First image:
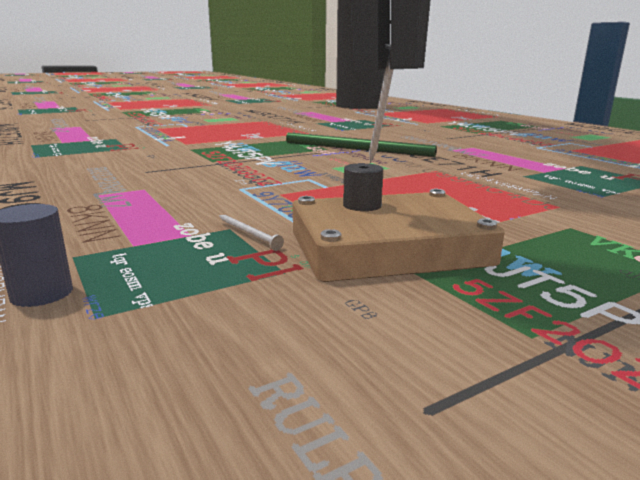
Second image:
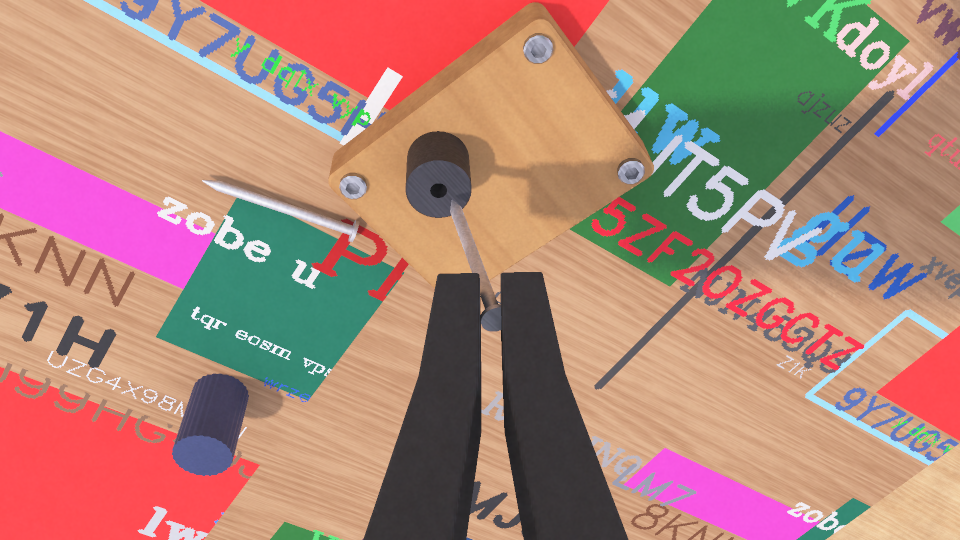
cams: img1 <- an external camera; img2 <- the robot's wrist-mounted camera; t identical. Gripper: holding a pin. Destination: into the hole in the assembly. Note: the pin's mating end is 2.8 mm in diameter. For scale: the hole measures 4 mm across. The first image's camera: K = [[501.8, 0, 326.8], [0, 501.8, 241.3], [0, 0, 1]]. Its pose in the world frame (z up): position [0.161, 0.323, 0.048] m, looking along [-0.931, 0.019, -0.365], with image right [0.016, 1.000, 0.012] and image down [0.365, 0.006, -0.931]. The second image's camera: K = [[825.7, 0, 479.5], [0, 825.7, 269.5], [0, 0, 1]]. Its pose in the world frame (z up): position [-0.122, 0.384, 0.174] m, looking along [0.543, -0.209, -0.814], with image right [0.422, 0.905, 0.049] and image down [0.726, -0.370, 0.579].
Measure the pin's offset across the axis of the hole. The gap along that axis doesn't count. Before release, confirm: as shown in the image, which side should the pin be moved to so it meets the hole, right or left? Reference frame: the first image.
Left
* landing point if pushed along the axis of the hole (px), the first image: (370, 168)
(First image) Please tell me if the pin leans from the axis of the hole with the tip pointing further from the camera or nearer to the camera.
further
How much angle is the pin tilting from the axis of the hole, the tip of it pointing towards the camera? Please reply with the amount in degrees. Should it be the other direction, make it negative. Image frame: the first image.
-6
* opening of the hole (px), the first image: (363, 167)
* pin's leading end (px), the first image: (370, 162)
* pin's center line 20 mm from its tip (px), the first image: (381, 111)
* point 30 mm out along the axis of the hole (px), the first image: (366, 87)
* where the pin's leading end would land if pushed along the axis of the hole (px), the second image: (452, 195)
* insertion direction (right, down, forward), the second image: [-0.05, -0.58, 0.81]
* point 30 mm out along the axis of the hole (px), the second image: (439, 263)
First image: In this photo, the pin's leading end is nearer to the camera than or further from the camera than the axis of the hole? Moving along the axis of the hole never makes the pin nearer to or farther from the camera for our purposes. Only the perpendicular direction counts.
nearer
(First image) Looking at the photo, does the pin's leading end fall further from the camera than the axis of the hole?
no
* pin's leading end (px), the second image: (452, 200)
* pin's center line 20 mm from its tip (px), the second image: (470, 250)
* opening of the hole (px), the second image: (438, 190)
